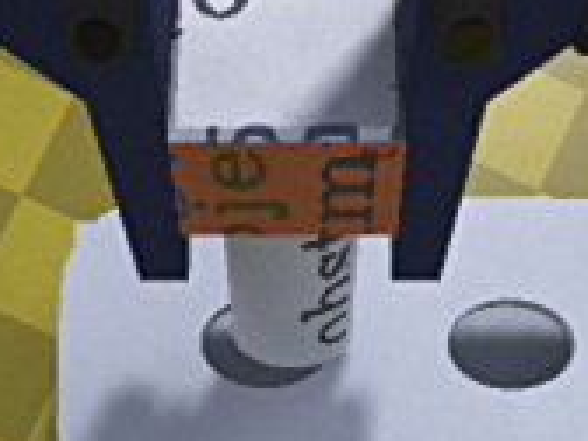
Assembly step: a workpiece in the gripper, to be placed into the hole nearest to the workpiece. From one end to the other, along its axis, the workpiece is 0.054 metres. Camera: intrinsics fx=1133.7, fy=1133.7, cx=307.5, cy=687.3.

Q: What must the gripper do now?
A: Swing the workpiece's tail end 15 degrees toward the camera, pivoting on its tip. Move the workpiece 4.5 mm left. Then guide it straight in.

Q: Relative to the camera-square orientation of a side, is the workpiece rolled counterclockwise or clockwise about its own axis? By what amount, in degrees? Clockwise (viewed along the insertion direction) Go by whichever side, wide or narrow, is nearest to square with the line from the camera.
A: 1 degree clockwise

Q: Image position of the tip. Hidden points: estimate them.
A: x=293, y=336

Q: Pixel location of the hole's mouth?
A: x=265, y=342

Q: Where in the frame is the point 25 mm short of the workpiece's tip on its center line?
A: x=291, y=224

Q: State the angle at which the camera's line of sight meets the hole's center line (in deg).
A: 21

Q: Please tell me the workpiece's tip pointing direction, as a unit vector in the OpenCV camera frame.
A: [0.00, 0.34, 0.94]

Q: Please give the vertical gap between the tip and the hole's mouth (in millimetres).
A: 1.7

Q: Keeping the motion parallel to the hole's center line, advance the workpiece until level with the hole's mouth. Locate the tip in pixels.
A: x=293, y=339
